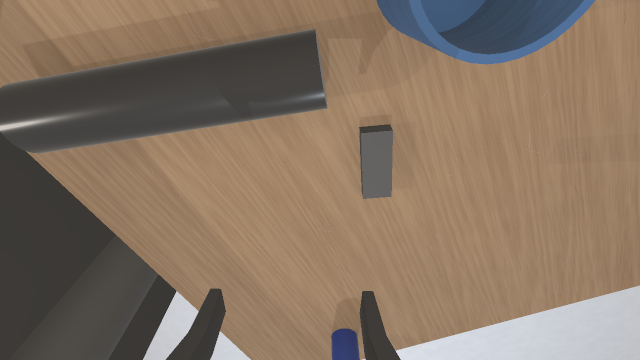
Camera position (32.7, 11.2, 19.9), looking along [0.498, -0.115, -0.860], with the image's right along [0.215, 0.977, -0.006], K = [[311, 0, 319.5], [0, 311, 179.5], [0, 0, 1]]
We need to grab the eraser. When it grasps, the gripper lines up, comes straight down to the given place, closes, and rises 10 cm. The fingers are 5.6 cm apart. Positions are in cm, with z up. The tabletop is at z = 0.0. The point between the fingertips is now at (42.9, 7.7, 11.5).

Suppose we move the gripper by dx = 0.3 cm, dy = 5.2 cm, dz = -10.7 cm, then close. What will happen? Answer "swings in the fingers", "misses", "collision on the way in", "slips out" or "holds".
holds
